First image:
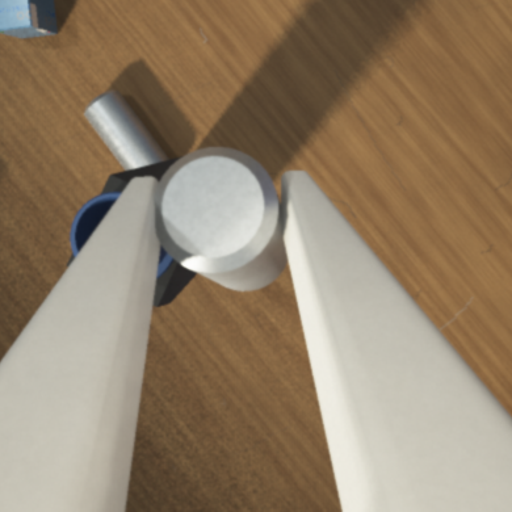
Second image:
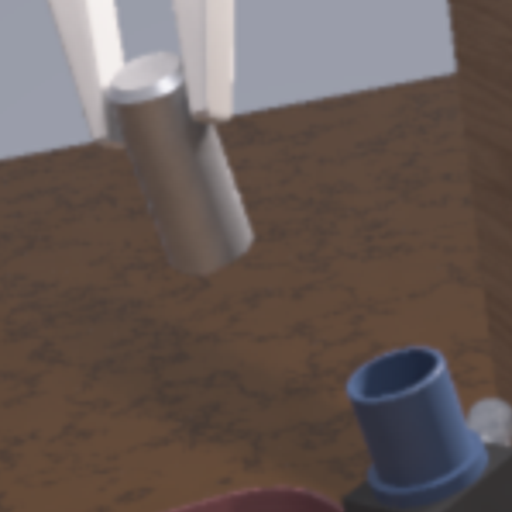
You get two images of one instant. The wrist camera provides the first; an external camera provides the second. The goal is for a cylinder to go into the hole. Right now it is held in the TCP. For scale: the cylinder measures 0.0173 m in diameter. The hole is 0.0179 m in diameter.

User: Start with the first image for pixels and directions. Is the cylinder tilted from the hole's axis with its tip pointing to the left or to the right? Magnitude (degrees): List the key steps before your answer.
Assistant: Tip at (246, 245)
30 mm back along its center line: (224, 220)
If it were straight, that would be at (239, 237)
The difference has a component of 14.9 px to the left
At about 6.73 px/mm, that's 14.9 / 6.73 = 2.2 mm
Its tail end leans asin(2.2 / 30) = 4° that way, so its tip points to the right
=> Right, 4°
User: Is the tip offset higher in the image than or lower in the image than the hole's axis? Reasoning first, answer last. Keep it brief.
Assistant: Tip at (246, 245), hole at (113, 234)
Gap along the axis ≈ 28.6 mm
Pushed straight in, it lands at (250, 250)
Its miss has a component of 15.7 px toward the bottom of the picture
Scale that way ≈ 4.34 px/mm
Offset = 15.7 / 4.34 = 3.6 mm
=> Lower
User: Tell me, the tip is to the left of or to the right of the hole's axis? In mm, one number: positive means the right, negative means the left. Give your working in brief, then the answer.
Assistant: Tip at (246, 245), hole at (113, 234)
Gap along the axis ≈ 28.6 mm
Pushed straight in, it lands at (250, 250)
Its miss has a component of 137.8 px to the right
Scale that way ≈ 4.31 px/mm
Offset = 137.8 / 4.31 = 32.0 mm
=> 32.0
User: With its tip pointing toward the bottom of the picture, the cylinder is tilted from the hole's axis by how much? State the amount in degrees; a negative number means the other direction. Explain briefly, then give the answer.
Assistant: Tip at (246, 245)
30 mm back along its center line: (224, 220)
If it were straight, that would be at (239, 237)
The difference has a component of 17.6 px toward the top of the picture
At about 6.76 px/mm, that's 17.6 / 6.76 = 2.6 mm
Its tail end leans asin(2.6 / 30) = 5° that way, so its tip points toward the bottom of the picture
=> 5
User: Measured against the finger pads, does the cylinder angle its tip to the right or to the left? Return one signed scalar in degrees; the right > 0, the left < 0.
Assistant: 8
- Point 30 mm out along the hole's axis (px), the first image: (77, 226)
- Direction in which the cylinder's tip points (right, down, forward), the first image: [0.09, 0.25, 0.96]
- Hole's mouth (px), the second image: (394, 373)
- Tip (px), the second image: (213, 255)
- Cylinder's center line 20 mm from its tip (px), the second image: (181, 168)
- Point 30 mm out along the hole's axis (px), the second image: (346, 238)
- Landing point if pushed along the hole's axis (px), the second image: (261, 379)
